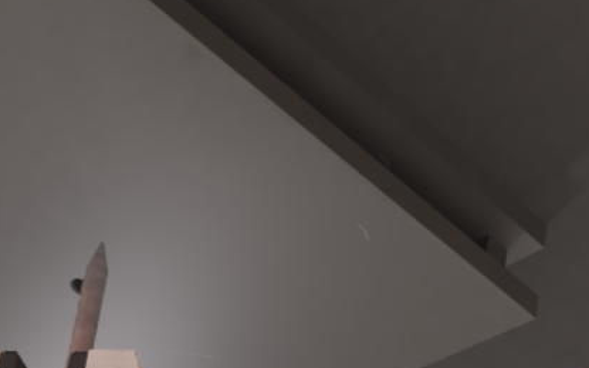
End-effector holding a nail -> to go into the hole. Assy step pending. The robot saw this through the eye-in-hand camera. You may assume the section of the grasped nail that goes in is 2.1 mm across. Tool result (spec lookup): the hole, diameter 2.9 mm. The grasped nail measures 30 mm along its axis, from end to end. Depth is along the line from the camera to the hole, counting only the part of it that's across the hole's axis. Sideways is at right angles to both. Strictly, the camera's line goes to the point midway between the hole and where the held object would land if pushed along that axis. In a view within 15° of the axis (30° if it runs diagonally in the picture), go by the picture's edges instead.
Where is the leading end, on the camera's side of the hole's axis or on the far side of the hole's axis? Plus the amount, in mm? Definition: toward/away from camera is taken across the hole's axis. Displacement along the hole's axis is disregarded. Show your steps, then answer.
Leading end at (102, 243), hole at (83, 288)
Gap along the axis ≈ 8.5 mm
Pushed straight in, it lands at (136, 181)
Its miss has a component of 118.4 px towards the camera
Scale that way ≈ 5.32 px/mm
Offset = 118.4 / 5.32 = 22.3 mm
Answer: Camera's side, 22.3 mm
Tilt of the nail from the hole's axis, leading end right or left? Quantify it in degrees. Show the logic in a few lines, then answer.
Leading end at (102, 243)
10 mm back along its center line: (83, 336)
If it were straight, that would be at (56, 326)
The difference has a component of 29.3 px right
At about 11.46 px/mm, that's 29.3 / 11.46 = 2.6 mm
Its back end leans asin(2.6 / 10) = 15° that way, so its leading end points left
Answer: Left, 15°
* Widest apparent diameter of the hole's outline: 25 px
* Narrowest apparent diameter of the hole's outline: 13 px
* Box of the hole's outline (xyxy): [72, 280, 95, 296]
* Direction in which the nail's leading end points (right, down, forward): [0.02, -0.79, 0.62]
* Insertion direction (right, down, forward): [0.24, -0.68, 0.70]
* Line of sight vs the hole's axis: 58°
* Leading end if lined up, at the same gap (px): (51, 346)
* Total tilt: 15°
